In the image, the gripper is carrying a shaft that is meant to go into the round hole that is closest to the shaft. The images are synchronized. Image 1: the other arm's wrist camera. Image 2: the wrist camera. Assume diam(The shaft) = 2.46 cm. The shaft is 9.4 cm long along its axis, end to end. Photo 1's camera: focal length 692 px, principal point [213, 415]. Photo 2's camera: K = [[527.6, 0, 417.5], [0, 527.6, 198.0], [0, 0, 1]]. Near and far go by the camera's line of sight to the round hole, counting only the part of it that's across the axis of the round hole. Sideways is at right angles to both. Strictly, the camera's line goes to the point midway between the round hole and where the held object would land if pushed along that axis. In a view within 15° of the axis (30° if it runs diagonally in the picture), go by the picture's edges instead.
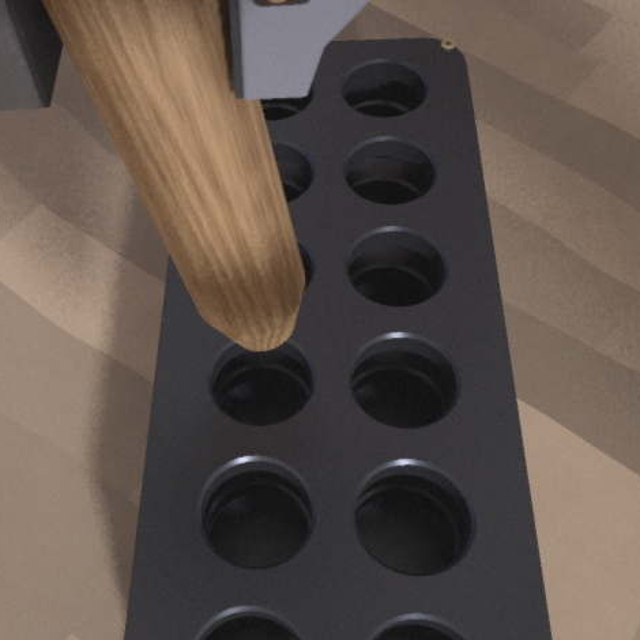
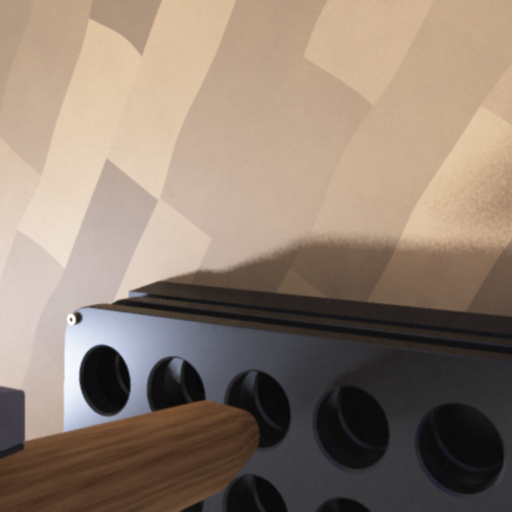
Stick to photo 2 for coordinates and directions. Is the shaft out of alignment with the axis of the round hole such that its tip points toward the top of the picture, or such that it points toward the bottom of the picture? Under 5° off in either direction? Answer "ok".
Down
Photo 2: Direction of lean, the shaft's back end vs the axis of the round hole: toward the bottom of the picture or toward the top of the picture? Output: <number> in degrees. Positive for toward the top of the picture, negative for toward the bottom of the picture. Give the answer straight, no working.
9
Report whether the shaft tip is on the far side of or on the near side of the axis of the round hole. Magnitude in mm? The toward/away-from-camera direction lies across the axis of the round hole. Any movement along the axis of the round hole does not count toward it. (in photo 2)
4.0 mm to the near side
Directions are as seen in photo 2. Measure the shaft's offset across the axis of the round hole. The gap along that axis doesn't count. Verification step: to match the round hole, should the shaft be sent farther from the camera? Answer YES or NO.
YES
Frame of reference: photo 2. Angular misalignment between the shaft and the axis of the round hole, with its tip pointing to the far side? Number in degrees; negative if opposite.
7
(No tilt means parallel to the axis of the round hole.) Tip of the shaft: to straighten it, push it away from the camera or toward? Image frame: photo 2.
Toward
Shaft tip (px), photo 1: [263, 324]
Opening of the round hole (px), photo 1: [261, 377]
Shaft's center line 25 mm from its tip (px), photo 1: [237, 255]
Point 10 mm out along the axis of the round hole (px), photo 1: [259, 356]
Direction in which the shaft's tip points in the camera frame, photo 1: [0.28, 0.46, 0.85]
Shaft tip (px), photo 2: [238, 435]
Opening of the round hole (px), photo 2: [256, 410]
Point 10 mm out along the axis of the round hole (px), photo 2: [236, 422]
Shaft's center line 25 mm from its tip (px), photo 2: [176, 456]
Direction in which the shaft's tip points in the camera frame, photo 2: [0.33, 0.19, 0.92]
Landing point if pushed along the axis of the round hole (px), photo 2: [270, 415]
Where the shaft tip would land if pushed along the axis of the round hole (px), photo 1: [265, 358]
